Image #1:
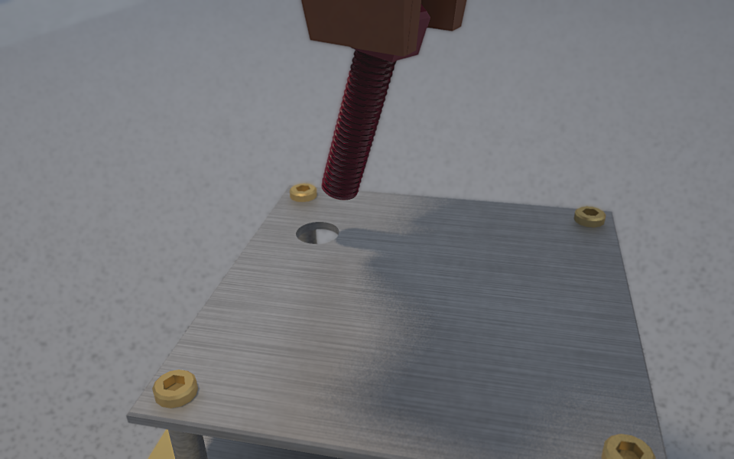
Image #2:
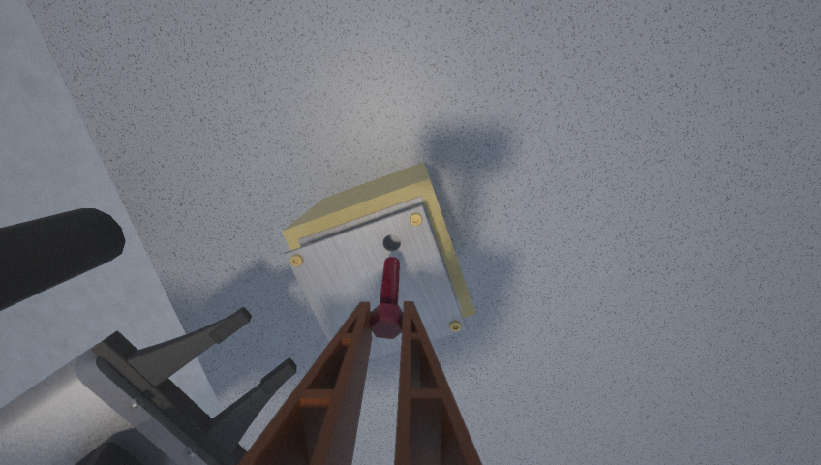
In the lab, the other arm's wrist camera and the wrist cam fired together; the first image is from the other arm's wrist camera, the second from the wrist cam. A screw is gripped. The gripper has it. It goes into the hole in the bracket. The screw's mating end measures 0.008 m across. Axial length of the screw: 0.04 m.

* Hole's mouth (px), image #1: (317, 232)
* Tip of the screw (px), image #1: (339, 188)
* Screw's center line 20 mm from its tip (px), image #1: (362, 104)
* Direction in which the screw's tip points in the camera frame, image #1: [-0.24, 0.74, 0.63]
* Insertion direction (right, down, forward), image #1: [0.02, 0.86, 0.51]
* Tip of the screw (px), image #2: (392, 262)
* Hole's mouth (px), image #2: (391, 243)
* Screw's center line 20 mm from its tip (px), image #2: (389, 292)
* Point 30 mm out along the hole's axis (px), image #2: (387, 266)
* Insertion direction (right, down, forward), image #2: [0.01, -0.30, 0.95]
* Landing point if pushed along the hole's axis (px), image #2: (393, 253)
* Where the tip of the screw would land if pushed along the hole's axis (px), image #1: (341, 237)
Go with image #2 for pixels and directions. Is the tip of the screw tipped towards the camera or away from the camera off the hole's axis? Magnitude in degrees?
Towards, 18°
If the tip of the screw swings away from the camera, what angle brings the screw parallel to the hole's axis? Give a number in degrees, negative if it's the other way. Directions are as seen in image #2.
18
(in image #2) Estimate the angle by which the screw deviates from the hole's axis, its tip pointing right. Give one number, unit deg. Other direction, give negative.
-3
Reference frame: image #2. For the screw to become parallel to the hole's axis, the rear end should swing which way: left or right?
Left
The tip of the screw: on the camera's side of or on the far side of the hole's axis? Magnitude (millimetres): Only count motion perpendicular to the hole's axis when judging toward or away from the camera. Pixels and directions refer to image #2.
Far side, 6 mm
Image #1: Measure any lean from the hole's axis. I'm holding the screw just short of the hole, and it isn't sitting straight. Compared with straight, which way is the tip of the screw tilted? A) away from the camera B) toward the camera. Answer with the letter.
A
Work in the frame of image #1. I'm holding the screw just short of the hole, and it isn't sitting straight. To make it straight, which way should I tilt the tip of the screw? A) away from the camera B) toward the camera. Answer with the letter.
B
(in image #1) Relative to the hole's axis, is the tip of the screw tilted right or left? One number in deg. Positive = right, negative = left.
-14
